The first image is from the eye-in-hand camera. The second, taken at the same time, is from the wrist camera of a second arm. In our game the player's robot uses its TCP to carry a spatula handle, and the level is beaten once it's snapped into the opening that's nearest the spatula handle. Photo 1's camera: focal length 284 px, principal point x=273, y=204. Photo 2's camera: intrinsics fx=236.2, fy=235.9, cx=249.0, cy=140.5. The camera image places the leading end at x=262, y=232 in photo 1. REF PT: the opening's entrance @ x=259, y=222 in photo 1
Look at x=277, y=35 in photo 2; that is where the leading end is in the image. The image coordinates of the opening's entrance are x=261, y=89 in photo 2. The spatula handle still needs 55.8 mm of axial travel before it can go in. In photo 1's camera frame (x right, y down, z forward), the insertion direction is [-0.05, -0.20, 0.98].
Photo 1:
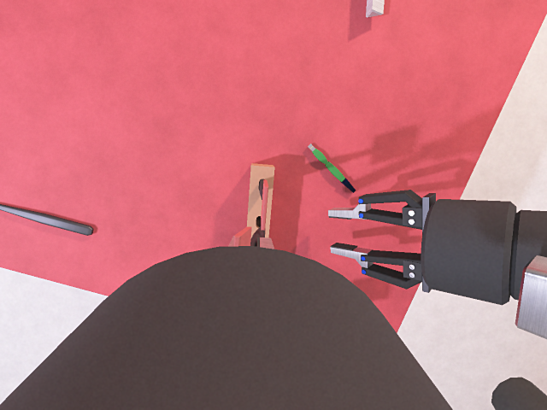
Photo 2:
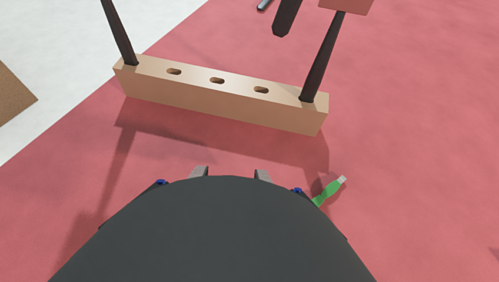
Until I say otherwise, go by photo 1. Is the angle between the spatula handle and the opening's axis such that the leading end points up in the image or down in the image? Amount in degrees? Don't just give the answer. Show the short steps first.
Leading end at x=262, y=232
50 mm back along its center line: x=257, y=239
If it were straight, that would be at x=262, y=252
The difference has a component of 12.5 px up in the image
At about 1.29 px/mm, that's 12.5 / 1.29 = 9.7 mm
Its tail end leans asin(9.7 / 50) = 11° that way, so its leading end points down in the image
Answer: Down, 11°

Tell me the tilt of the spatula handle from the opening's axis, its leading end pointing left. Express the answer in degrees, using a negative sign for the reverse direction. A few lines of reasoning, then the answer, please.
Leading end at x=262, y=232
50 mm back along its center line: x=257, y=239
If it were straight, that would be at x=262, y=252
The difference has a component of 5.2 px left
At about 1.36 px/mm, that's 5.2 / 1.36 = 3.8 mm
Its tail end leans asin(3.8 / 50) = 4° that way, so its leading end points right
Answer: -4

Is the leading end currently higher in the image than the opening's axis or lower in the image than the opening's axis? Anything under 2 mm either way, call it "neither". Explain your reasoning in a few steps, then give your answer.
Leading end at x=262, y=232, opening at x=259, y=222
Gap along the axis ≈ 55.8 mm
Pushed straight in, it lands at x=261, y=217
Its miss has a component of 4.5 px up in the image
Scale that way ≈ 0.88 px/mm
Offset = 4.5 / 0.88 = 5.1 mm
Answer: Higher

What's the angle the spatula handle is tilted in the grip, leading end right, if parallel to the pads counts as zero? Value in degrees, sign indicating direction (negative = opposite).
+5

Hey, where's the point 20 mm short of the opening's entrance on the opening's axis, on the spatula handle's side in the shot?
x=259, y=227

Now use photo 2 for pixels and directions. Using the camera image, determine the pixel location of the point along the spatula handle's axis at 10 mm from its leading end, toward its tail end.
x=283, y=21

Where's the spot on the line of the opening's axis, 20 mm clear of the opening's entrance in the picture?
x=264, y=72

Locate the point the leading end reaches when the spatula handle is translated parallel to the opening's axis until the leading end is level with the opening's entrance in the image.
x=266, y=92

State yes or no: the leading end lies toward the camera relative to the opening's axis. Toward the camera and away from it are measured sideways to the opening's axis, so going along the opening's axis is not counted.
Yes
